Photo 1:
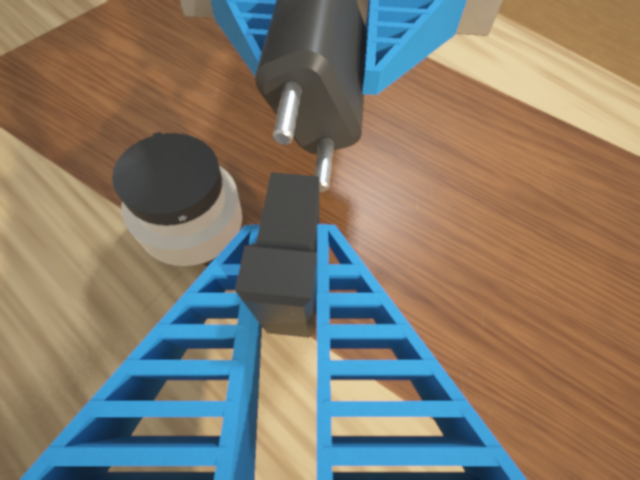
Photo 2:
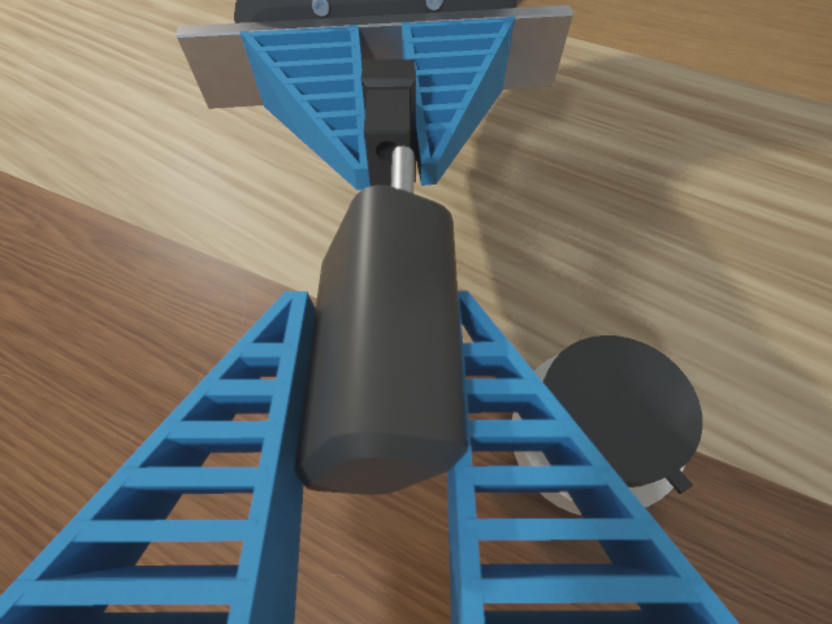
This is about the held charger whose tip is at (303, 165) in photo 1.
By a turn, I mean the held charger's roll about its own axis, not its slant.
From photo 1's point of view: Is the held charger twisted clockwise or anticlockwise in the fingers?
anticlockwise
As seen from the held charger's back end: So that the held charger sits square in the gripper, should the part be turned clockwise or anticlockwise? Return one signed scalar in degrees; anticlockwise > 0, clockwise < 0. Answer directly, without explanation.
26
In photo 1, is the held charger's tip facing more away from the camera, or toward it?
toward
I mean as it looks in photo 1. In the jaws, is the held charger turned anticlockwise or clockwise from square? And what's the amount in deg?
anticlockwise, 26°
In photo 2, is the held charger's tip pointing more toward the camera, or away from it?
away
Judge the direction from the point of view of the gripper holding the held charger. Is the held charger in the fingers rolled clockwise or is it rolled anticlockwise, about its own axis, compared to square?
clockwise
